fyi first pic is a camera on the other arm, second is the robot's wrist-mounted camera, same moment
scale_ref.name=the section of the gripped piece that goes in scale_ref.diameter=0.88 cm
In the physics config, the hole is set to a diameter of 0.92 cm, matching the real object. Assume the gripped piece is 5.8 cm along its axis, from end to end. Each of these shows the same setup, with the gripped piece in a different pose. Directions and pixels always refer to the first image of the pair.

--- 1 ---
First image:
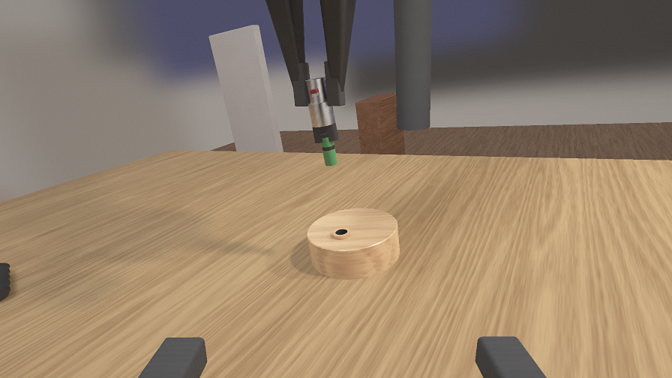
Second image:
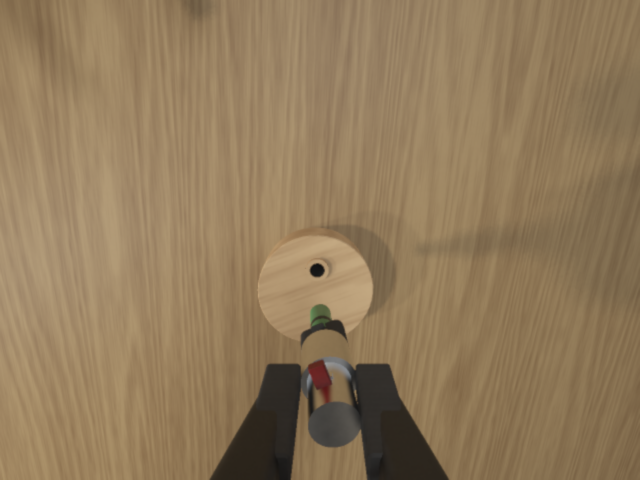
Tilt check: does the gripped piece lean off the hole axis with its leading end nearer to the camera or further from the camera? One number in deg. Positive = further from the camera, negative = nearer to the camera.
1
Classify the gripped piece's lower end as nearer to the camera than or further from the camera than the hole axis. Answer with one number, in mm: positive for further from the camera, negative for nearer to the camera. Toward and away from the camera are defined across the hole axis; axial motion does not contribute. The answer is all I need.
0
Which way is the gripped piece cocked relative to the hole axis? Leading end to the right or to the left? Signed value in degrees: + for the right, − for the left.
2
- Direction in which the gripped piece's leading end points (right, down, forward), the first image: [0.17, 0.92, 0.36]

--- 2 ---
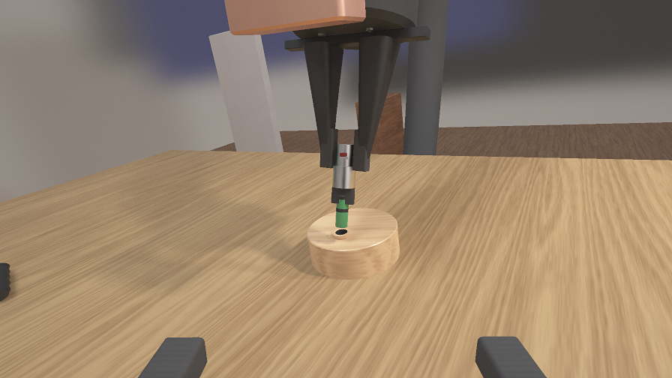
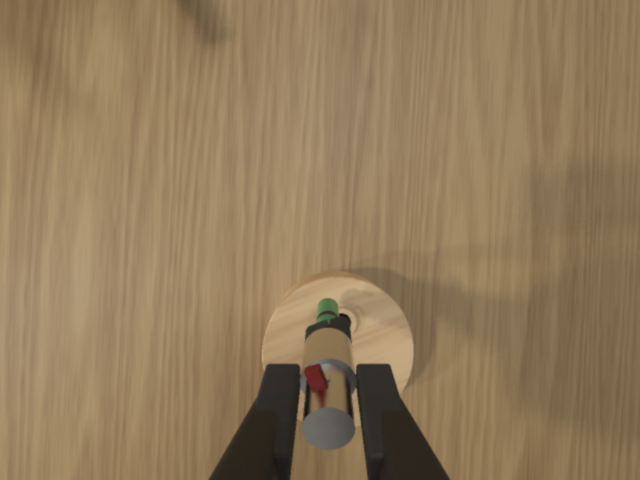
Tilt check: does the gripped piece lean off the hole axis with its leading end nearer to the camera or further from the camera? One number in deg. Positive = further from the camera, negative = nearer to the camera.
-11
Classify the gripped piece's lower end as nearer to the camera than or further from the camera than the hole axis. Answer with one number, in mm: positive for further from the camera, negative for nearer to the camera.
-12
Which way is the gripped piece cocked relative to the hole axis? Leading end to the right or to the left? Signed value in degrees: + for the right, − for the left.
-11
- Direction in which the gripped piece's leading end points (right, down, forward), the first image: [-0.05, 0.99, 0.15]
